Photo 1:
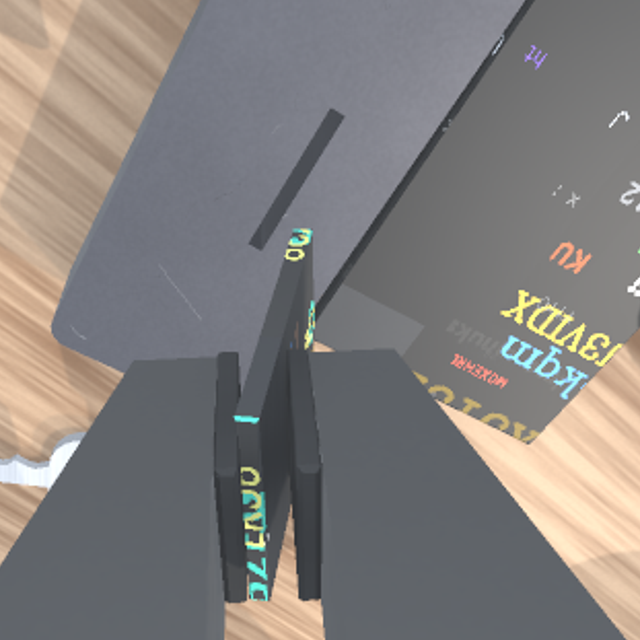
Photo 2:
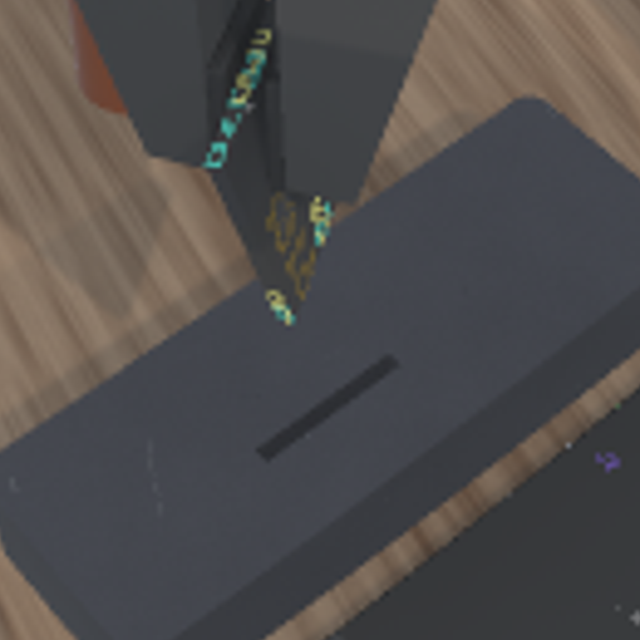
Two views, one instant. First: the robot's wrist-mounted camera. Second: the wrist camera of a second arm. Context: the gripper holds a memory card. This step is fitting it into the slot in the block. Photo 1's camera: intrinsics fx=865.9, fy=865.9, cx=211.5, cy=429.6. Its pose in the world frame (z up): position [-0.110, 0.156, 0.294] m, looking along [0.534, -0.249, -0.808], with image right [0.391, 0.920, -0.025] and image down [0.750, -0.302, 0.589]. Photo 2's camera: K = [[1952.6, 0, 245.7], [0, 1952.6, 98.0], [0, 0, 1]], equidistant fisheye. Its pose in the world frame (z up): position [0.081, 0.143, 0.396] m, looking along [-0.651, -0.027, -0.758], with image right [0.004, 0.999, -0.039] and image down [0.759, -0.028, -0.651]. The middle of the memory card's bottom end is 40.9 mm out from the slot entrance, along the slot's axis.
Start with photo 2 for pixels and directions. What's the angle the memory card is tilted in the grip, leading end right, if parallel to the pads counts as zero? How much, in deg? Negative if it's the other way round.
11.9

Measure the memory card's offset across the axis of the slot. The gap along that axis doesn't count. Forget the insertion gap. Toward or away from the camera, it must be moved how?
Away from the camera

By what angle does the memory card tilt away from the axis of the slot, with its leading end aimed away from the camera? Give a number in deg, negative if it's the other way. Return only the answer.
1.4

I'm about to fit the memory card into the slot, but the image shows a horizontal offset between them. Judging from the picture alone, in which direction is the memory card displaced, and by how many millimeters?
Left, 1 mm.

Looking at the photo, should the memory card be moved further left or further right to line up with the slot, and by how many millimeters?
Further right, 1 mm

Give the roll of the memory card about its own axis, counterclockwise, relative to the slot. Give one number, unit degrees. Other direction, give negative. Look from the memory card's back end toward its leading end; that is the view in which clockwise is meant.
32.4

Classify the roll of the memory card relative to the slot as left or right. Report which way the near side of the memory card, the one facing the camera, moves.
Right
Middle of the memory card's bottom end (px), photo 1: (304, 320)
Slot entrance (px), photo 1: (294, 183)
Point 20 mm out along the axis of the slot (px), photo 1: (302, 235)
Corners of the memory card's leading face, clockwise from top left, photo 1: (294, 228), (313, 228), (314, 400), (297, 398)
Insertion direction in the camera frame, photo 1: [0.03, -0.59, 0.81]
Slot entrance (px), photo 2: (328, 407)
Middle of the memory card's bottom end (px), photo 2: (316, 239)
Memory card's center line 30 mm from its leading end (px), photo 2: (252, 87)
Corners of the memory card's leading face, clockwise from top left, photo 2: (336, 159), (352, 161), (295, 323), (279, 321)
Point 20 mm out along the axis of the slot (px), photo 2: (328, 327)
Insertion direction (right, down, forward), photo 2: [0.04, 0.65, 0.76]
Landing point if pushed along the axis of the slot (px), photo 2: (319, 414)
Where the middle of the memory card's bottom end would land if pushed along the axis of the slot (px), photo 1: (288, 192)

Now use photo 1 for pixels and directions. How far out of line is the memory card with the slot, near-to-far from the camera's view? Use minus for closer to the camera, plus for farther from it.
+1 mm

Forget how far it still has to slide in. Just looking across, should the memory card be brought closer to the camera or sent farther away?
closer
